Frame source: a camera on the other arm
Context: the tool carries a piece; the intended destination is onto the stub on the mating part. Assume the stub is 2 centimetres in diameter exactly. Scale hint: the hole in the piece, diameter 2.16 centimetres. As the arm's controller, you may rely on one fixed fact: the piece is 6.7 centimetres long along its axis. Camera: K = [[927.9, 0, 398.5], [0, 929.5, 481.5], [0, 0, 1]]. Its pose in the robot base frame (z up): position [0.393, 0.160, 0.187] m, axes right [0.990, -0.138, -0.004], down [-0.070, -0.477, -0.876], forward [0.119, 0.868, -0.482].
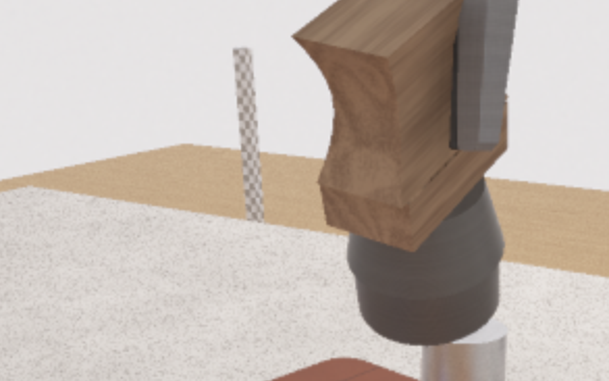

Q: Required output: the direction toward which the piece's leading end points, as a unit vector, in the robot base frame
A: [0.13, 0.36, -0.92]
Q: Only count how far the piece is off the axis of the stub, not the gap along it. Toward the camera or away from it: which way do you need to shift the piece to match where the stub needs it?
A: Away
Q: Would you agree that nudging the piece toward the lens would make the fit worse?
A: Yes
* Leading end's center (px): (429, 298)
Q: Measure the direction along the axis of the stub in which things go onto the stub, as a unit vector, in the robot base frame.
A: [0.00, 0.00, -1.00]
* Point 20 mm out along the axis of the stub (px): (467, 242)
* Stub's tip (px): (464, 328)
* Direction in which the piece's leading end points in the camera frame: [0.09, 0.63, 0.77]
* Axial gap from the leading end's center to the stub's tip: 8 mm
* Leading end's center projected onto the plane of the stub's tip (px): (428, 332)
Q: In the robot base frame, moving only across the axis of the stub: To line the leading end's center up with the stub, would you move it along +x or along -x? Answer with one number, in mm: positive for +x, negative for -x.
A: 9
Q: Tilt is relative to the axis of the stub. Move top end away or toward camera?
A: away
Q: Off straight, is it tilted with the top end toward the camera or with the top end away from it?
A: Top toward
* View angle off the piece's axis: 50°
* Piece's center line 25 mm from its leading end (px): (421, 203)
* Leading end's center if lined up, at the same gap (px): (465, 294)
